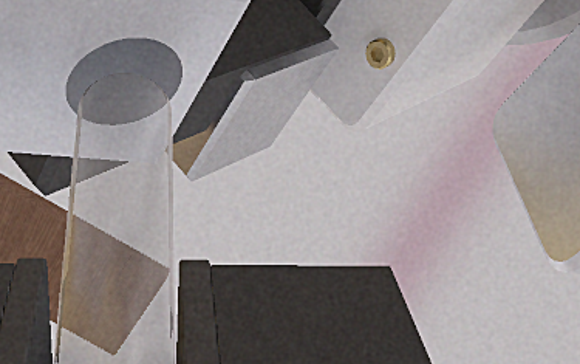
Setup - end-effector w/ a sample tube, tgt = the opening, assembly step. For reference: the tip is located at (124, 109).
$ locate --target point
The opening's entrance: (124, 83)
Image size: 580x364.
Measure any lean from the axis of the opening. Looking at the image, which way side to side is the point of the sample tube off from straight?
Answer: Right
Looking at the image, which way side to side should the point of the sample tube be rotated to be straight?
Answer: Left
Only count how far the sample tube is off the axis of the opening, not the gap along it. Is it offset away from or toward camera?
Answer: Away
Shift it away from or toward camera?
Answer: Toward
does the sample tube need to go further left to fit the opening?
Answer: no
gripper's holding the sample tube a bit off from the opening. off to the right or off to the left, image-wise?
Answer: to the left
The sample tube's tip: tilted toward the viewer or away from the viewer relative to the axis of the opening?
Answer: Away
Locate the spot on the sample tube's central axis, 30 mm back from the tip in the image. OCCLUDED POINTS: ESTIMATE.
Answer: (117, 300)
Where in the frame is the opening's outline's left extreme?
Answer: (67, 101)
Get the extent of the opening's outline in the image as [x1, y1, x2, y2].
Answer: [65, 37, 182, 125]
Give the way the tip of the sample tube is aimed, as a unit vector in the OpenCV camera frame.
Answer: [0.03, -0.73, 0.68]
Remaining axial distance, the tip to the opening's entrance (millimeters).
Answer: 2 mm
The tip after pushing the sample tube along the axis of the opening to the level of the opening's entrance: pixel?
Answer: (121, 98)
